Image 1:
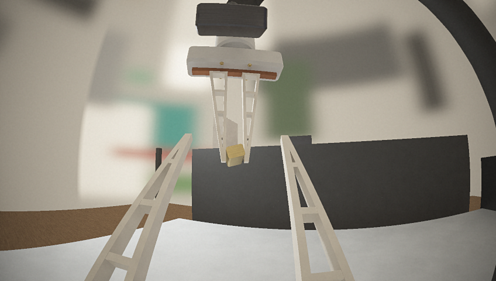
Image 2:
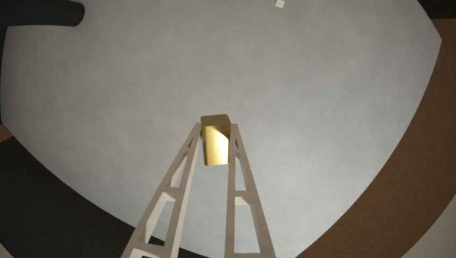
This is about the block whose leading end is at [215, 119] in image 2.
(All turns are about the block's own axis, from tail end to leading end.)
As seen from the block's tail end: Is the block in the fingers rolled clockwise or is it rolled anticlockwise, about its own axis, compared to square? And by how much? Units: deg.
Clockwise, 15 degrees
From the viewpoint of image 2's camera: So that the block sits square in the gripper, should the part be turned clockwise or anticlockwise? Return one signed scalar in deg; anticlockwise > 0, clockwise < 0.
-15
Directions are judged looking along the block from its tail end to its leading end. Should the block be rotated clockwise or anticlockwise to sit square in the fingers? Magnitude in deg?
Anticlockwise, 15 degrees
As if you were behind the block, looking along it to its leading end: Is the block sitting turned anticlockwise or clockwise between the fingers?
Clockwise
